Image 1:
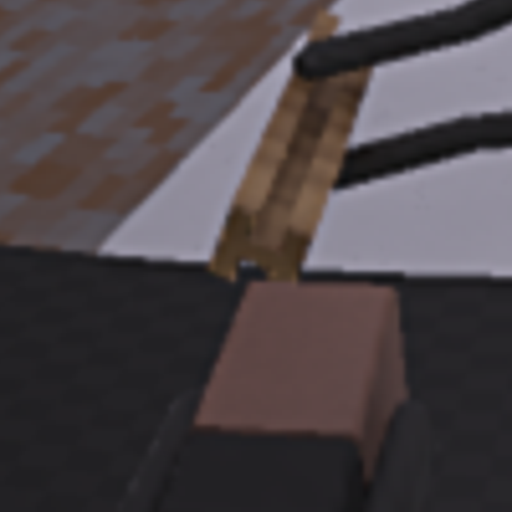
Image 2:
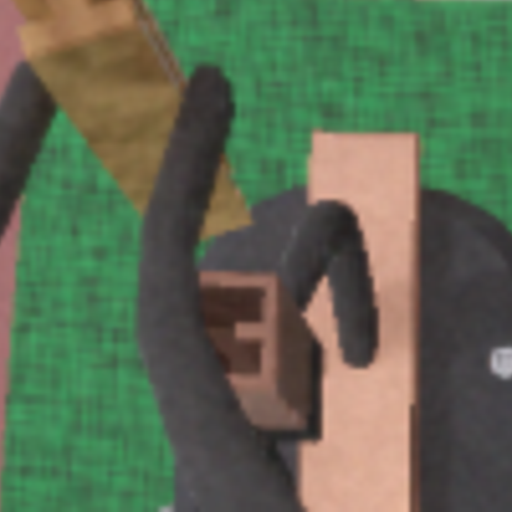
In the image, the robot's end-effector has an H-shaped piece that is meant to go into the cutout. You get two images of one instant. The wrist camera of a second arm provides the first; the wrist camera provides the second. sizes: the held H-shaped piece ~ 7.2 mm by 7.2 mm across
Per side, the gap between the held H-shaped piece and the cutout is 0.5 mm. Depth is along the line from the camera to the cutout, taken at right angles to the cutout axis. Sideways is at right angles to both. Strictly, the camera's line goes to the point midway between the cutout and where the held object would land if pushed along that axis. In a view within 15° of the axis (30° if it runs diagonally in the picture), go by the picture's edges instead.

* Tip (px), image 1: (259, 255)
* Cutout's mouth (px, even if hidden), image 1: (328, 344)
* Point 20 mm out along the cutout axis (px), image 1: (364, 224)
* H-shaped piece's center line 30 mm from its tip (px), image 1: (318, 110)
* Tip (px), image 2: (196, 198)
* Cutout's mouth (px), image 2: (214, 328)
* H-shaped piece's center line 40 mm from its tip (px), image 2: (86, 24)
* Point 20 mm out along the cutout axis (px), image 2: (170, 274)
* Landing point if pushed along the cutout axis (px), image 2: (226, 244)
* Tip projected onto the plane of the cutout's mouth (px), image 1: (222, 345)
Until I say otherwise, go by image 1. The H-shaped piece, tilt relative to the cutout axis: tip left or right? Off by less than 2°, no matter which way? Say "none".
none
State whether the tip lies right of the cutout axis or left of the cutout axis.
Left
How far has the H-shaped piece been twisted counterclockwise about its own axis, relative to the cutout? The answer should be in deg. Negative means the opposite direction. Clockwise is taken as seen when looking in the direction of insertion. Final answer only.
23
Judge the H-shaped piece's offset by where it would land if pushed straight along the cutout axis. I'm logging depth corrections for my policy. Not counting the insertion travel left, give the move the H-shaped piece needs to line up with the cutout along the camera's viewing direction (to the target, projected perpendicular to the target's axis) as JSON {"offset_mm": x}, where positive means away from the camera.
{"offset_mm": -3}
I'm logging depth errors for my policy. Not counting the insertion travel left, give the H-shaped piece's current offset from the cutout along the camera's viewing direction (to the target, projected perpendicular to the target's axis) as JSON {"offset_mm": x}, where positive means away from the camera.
{"offset_mm": 3}
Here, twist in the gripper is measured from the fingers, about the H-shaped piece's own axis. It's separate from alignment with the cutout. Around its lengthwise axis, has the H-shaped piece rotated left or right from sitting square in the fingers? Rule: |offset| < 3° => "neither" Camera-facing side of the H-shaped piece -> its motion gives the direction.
Right
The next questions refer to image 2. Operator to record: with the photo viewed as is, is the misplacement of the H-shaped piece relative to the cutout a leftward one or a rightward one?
Rightward
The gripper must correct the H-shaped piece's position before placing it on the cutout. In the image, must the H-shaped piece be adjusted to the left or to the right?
To the left
